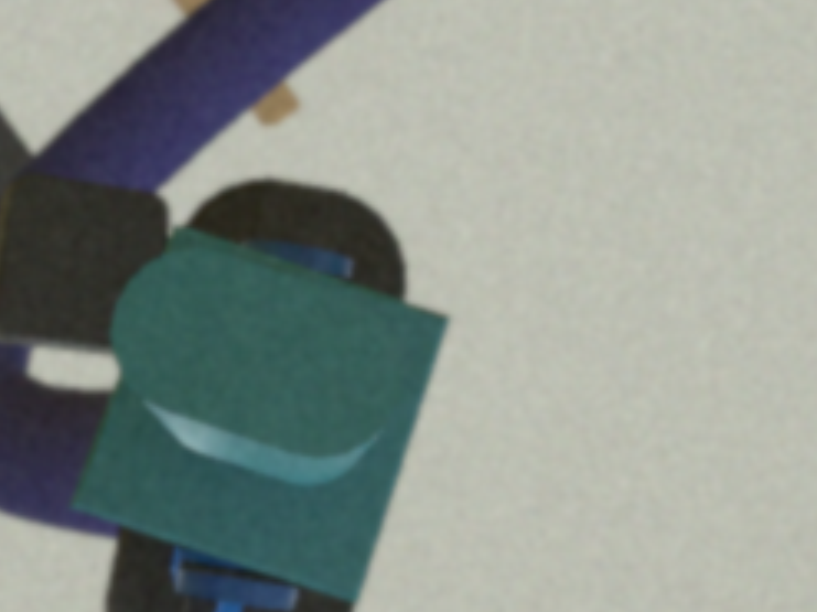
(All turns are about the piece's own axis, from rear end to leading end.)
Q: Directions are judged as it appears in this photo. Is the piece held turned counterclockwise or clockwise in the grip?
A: Clockwise
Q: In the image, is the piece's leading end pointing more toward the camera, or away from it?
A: Toward
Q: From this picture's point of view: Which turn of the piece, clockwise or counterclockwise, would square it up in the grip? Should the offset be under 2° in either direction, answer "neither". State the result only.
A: Counterclockwise
